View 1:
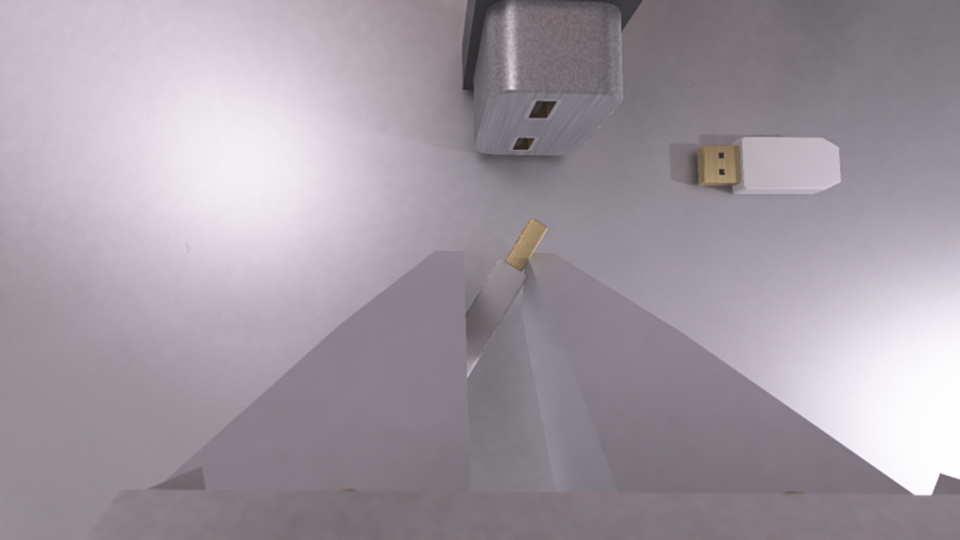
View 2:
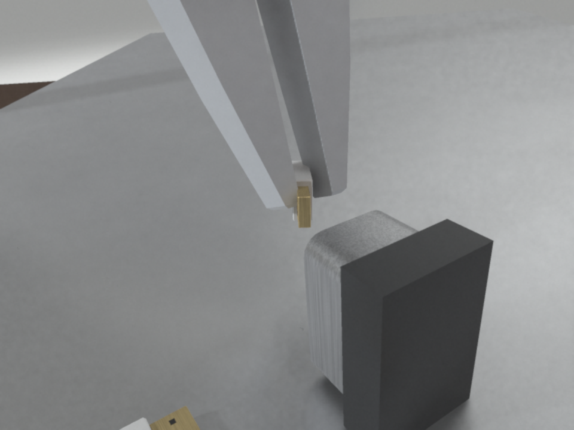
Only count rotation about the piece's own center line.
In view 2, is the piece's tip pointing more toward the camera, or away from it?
toward
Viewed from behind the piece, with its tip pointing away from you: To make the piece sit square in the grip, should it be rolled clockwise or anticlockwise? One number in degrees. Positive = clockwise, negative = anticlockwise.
3
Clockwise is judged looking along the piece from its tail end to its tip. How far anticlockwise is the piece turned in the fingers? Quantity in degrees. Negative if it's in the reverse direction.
3
